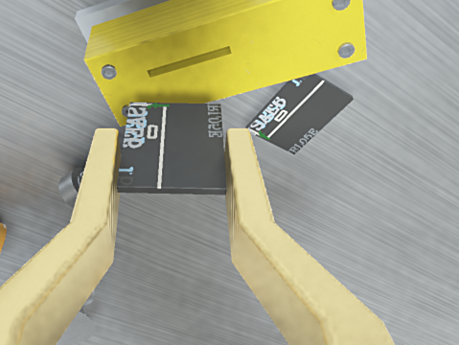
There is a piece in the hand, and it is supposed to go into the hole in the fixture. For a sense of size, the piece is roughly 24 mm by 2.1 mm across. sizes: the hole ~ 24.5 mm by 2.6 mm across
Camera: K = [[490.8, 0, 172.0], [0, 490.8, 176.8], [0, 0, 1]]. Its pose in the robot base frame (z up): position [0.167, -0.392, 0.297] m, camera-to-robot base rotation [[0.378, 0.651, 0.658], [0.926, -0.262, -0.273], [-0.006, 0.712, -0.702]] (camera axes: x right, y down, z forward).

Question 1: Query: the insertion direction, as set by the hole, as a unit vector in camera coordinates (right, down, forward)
[0.01, -0.71, 0.70]
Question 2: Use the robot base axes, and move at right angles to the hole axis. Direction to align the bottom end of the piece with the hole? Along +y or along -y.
+y
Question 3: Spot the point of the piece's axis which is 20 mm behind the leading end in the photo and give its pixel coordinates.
[173, 155]
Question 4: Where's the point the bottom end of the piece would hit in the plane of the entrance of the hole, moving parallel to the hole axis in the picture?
[175, 72]
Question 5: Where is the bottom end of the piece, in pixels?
[175, 105]
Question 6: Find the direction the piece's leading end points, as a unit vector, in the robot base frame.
[0.04, 0.01, -1.00]
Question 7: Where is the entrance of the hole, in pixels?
[188, 62]
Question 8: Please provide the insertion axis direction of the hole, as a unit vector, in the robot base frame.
[0.00, 0.00, -1.00]
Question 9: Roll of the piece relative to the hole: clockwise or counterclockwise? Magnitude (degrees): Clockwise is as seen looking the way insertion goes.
19° clockwise
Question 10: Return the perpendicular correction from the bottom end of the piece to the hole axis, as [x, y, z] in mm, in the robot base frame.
[-1.8, 4.8, 0.0]
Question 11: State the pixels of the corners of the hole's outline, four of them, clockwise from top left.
[146, 70], [229, 45], [231, 53], [149, 77]
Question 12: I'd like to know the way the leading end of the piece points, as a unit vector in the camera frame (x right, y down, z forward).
[0.03, -0.69, 0.72]
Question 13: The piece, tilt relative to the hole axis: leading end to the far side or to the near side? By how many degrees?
2° to the far side
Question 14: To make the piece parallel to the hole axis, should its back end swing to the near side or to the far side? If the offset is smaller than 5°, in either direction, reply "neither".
neither
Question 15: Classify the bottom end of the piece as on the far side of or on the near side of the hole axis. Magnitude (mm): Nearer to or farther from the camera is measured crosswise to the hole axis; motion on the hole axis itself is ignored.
3.4 mm to the far side
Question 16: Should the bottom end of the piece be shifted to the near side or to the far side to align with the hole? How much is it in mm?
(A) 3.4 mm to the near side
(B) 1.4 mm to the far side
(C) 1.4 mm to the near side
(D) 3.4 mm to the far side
A
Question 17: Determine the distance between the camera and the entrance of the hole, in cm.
14.3 cm
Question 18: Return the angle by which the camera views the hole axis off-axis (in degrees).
32
